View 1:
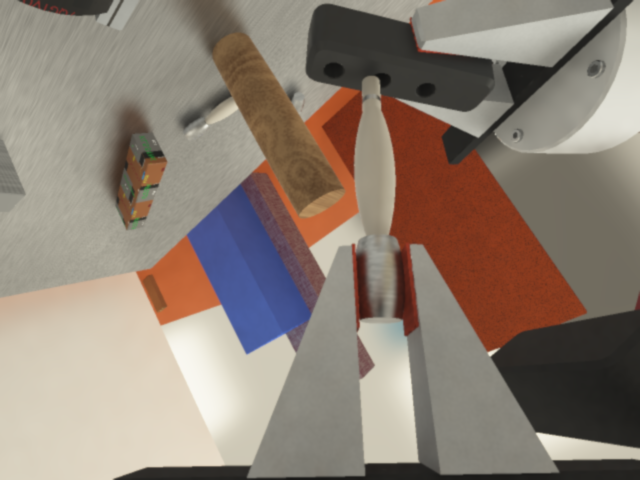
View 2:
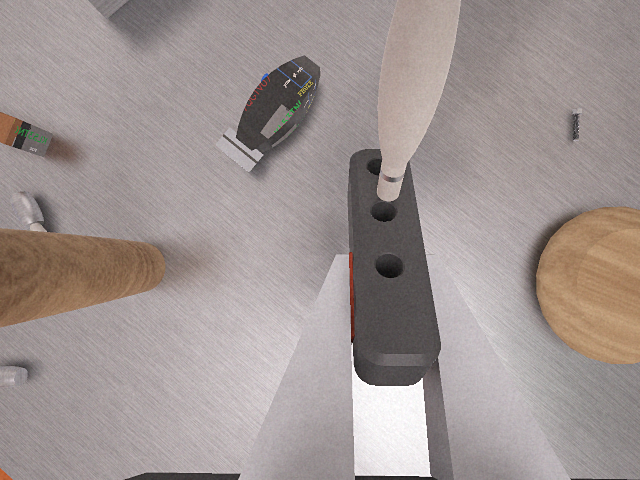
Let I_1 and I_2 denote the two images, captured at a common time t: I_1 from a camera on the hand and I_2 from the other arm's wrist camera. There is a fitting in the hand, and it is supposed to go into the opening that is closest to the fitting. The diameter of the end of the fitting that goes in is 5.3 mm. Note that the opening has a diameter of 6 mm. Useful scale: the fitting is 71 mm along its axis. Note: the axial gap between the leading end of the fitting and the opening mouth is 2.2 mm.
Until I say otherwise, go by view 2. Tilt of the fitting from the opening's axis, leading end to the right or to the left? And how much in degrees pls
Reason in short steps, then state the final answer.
Leading end at [387, 193]
30 mm back along its center line: [412, 79]
If it were straight, that would be at [410, 76]
The difference has a component of 2.3 px to the right
At about 5.9 px/mm, that's 2.3 / 5.9 = 0.4 mm
Its tail end leans asin(0.4 / 30) = 1° that way, so its leading end points to the left
=> 1° left

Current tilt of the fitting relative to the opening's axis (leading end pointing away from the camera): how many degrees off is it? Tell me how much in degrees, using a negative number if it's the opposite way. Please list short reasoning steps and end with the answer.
Leading end at [387, 193]
30 mm back along its center line: [412, 79]
If it were straight, that would be at [410, 76]
The difference has a component of 3.3 px nearer to the camera
At about 3.32 px/mm, that's 3.3 / 3.32 = 1.0 mm
Its tail end leans asin(1.0 / 30) = 2° that way, so its leading end points further from the camera
=> +2

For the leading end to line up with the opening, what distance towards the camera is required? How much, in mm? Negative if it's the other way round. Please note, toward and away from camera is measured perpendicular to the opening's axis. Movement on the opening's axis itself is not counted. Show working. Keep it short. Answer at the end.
View 2: leading end at [387, 193], opening at [383, 211]
View 1: leading end at [370, 82], opening at [380, 81]
Let g be the gap along the axis, d the offset away from view 2's camera, and s the offset to the right in view 2
s ≈ 0.1 mm
In view 2 it looks 4.3 mm out along the axis: 0.64 g + 0.76 d = 4.3
In view 1 it looks 0.1 mm out along the axis: 0.73 g - 0.39 d - 0.56 s = 0.1
Solving: g = 2.2 mm, d = 3.8 mm
=> +3.8
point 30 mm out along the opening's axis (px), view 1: [381, 165]
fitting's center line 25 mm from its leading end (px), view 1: [373, 153]
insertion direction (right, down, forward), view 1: [0.05, -0.93, 0.35]
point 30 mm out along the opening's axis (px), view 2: [405, 100]
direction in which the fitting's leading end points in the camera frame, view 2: [0.01, 0.54, 0.84]
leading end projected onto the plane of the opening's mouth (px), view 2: [386, 199]
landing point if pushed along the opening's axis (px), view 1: [370, 76]

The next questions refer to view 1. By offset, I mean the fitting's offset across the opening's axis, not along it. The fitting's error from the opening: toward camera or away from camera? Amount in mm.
Toward camera, 2.2 mm.

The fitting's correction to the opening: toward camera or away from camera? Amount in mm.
Away from camera, 2.2 mm.
